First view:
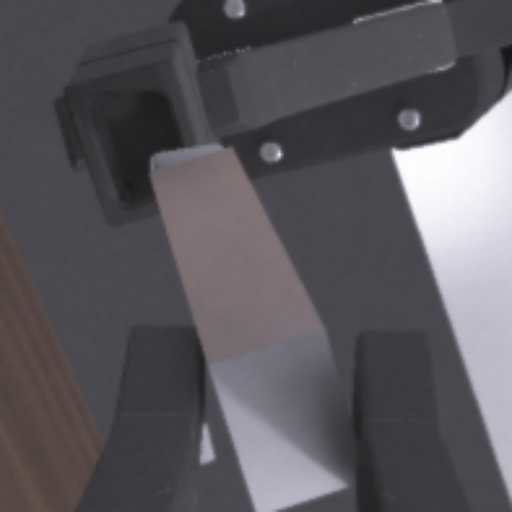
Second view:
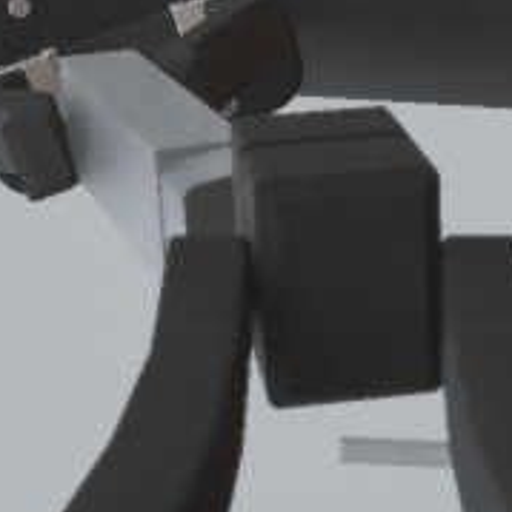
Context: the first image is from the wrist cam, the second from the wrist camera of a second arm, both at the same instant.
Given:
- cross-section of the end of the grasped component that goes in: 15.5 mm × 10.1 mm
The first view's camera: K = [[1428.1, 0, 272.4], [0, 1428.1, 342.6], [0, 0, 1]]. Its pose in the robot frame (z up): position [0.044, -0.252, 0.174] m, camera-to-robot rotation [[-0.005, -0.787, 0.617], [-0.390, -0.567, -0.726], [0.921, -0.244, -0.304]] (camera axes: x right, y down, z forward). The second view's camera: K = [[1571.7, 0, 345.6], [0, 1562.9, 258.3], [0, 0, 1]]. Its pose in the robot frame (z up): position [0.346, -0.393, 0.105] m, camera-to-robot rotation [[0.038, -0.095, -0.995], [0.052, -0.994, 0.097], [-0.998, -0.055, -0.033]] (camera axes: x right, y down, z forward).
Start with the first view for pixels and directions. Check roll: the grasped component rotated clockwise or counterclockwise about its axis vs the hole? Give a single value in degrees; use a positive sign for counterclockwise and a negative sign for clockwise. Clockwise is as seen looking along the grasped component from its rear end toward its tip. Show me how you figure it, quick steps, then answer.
Across its tip, its midline runs from (165, 207) to (234, 185)
Matched to the hole, that would run from (165, 207) to (234, 186)
So it's rolled about 0°
=> 0
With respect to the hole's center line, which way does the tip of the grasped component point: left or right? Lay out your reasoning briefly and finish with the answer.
Tip at (200, 196)
50 mm back along its center line: (260, 348)
If it were straight, that would be at (170, 368)
The difference has a component of 82.1 px right
At about 9.77 px/mm, that's 82.1 / 9.77 = 8.4 mm
Its rear end leans asin(8.4 / 50) = 10° that way, so its tip points left
=> Left
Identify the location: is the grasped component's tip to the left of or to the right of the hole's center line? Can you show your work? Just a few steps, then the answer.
Tip at (200, 196), hole at (139, 146)
Gap along the axis ≈ 11.3 mm
Pushed straight in, it lands at (204, 168)
Its miss has a component of 68.6 px right
Scale that way ≈ 7.16 px/mm
Offset = 68.6 / 7.16 = 9.6 mm
=> Right
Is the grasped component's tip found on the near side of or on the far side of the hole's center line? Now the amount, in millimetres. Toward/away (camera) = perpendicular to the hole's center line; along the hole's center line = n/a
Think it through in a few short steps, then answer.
The first view: tip at (200, 196), hole at (139, 146)
The second view: tip at (229, 237), hole at (315, 213)
Let g be the gap along the axis, d the offset away from the first view's camera, and s the offset to the right in the first view
s ≈ 9.6 mm
In the first view it looks 3.9 mm out along the axis: 0.33 g + 0.94 d - 0.07 s = 3.9
In the second view it looks 1.7 mm out along the axis: 0.33 g - 0.94 d - 0.12 s = 1.7
Solving: g = 11.2 mm, d = 0.9 mm
=> Far side, 0.9 mm
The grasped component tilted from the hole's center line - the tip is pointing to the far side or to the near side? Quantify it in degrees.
Far side, 5°
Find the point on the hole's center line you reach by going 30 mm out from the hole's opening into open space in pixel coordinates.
(115, 225)
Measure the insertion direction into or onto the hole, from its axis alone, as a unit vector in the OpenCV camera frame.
[0.01, -0.44, 0.90]
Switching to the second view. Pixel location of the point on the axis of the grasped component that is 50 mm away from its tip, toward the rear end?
(127, 134)
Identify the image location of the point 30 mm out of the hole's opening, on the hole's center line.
(278, 138)
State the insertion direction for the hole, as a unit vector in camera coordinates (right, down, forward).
[0.16, 0.33, -0.93]
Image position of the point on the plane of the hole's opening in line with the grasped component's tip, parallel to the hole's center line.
(240, 272)
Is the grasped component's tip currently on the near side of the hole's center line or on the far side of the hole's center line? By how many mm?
Far side, 2.9 mm
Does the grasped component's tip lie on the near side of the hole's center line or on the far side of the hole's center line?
Far side
